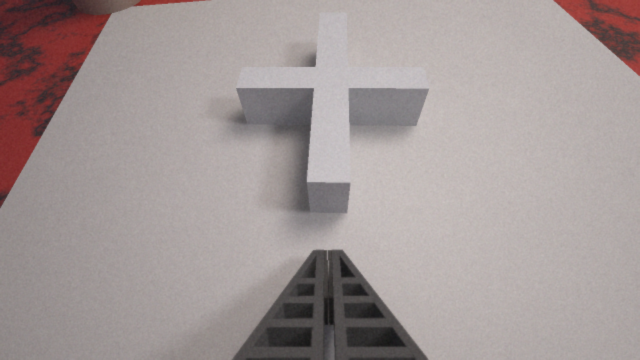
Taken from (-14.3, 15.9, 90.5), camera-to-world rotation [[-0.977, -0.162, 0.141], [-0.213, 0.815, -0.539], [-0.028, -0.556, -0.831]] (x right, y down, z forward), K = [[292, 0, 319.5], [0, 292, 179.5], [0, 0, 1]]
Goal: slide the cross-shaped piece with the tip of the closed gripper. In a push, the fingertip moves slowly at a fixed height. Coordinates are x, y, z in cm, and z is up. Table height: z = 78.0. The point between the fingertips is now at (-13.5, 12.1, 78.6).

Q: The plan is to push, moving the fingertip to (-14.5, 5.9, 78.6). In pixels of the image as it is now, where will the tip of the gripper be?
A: (369, 151)

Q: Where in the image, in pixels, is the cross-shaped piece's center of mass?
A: (331, 97)

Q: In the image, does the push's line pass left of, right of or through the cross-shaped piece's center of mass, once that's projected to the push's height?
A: Right of it

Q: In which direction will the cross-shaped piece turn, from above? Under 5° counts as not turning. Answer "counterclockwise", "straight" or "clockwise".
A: counterclockwise
